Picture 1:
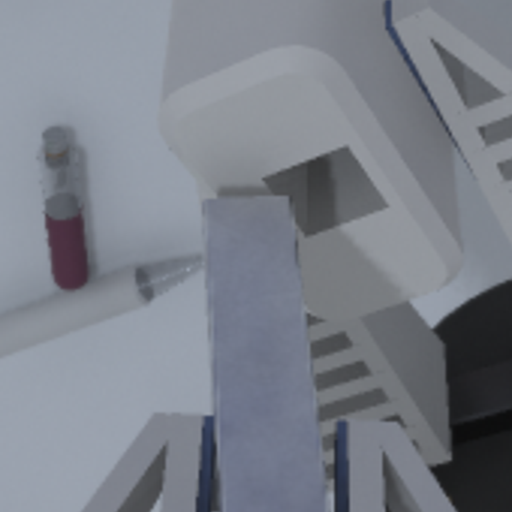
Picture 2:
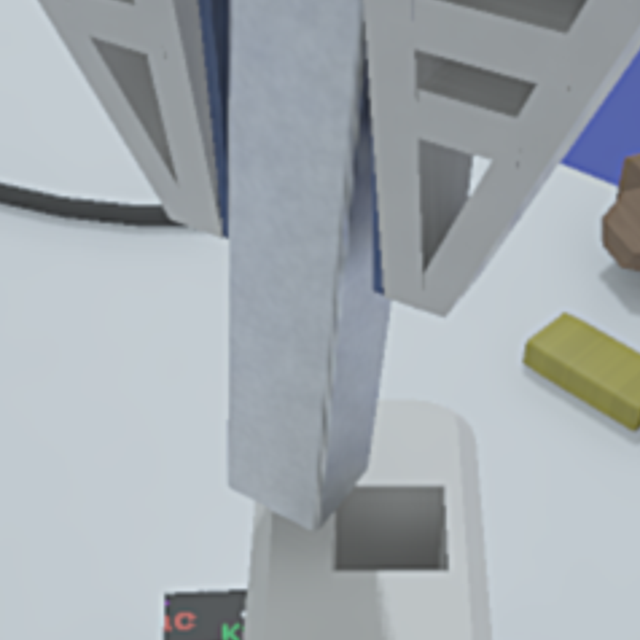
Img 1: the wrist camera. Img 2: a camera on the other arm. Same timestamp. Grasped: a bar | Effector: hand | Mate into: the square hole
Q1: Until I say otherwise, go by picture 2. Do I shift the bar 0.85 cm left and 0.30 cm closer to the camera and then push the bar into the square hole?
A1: No. That move goes the wrong way. Tilt the bar's rear end 5° left and 3° farther from the camera, pivoting on its tip. Turn it 30° counterclockwise, as seen from its rear end. Move the bar 0.85 cm right and 0.30 cm closer to the camera. Then slide it straight in.
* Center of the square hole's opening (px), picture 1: (326, 192)
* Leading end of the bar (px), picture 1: (247, 228)
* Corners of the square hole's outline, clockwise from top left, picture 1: (261, 178), (347, 145), (389, 207), (306, 237)
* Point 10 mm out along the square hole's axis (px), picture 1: (326, 256)
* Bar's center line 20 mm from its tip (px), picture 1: (259, 366)
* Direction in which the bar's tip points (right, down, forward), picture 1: [-0.05, -0.72, 0.69]
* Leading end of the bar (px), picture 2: (299, 474)
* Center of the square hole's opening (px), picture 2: (389, 527)
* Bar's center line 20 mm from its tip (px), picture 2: (310, 313)
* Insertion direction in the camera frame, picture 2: [0.00, 0.66, 0.75]
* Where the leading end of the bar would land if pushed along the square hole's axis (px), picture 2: (300, 505)
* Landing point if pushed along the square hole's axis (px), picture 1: (248, 202)

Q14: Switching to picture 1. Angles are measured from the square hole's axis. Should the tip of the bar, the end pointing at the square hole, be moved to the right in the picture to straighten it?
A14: Yes

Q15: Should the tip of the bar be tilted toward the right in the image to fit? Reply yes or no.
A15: yes
